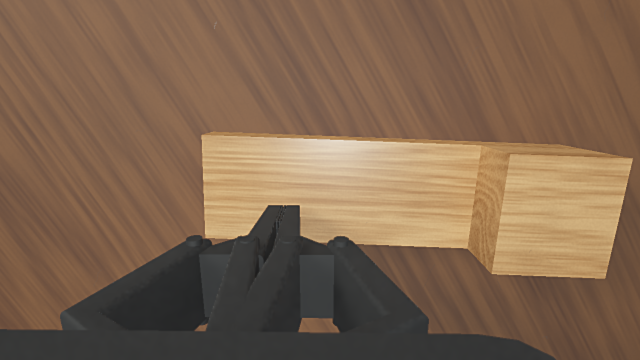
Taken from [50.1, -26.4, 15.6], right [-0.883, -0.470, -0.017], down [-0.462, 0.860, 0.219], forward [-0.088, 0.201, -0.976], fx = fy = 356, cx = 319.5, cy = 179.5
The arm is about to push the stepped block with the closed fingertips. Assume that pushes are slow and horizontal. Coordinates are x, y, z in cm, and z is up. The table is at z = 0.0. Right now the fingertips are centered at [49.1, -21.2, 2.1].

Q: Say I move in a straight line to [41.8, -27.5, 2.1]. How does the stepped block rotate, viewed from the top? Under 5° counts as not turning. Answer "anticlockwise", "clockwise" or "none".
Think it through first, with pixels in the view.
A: The push goes from [284, 228] to [529, 179].
In the view, it goes mostly right.
The center of mass is at [425, 195]. Projected to the push's height, it's at [431, 200].
The push's line passes through the center of mass.
Pushing right, through the center of mass, slides it with almost no turn.
Answer: none

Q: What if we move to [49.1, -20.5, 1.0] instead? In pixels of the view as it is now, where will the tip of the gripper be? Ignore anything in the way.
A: [280, 232]

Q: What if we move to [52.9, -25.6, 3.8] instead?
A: [236, 81]

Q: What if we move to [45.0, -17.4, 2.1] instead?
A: [329, 343]
